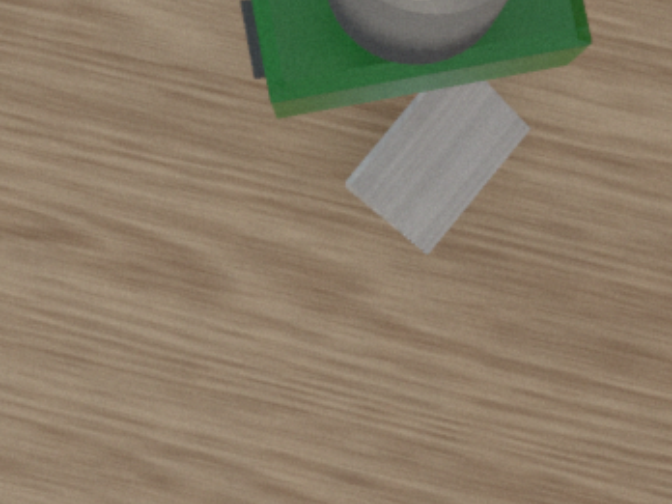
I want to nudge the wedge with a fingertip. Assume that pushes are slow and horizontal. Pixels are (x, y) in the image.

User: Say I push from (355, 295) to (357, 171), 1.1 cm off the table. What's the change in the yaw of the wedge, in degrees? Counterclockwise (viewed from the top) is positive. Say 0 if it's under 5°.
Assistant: -21
